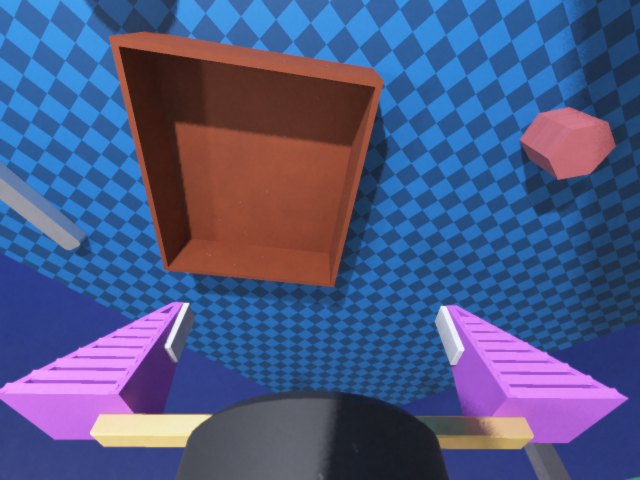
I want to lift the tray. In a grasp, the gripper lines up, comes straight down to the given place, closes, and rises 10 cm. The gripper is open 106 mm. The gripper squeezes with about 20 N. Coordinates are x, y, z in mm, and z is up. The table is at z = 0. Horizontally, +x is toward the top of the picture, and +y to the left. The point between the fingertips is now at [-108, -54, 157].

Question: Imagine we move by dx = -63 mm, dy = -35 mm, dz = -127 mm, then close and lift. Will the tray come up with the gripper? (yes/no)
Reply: yes

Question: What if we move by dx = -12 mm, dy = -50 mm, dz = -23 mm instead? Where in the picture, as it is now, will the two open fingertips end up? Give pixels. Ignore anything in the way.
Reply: [311, 290] and [514, 292]

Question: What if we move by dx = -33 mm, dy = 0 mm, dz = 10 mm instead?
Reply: [203, 371] and [427, 374]
